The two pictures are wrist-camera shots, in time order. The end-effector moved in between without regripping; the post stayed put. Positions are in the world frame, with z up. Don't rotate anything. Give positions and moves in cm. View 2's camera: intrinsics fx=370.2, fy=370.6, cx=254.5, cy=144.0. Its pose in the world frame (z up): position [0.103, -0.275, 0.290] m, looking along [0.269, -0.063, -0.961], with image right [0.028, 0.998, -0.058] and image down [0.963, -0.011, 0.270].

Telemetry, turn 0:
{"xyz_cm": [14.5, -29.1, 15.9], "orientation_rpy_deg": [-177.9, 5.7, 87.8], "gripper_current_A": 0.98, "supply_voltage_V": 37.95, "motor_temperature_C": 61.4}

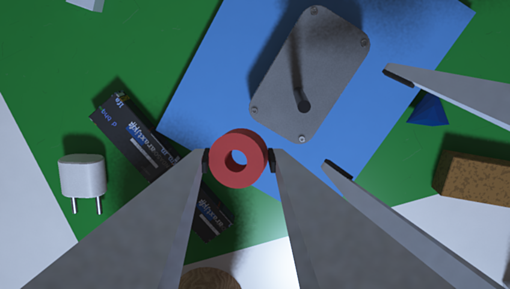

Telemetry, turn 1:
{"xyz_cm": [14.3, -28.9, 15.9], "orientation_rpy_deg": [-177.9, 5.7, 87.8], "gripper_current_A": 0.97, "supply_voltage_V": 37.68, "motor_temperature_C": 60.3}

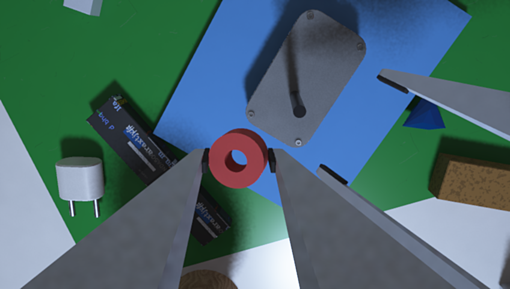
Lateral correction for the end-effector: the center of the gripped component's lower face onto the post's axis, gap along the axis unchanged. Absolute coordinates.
[13.6, -26.5, 15.9]

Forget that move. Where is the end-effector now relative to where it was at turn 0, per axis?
[-0.2, 0.2, 0.0]

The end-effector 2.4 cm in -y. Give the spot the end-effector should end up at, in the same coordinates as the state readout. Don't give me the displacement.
[14.3, -31.3, 15.9]
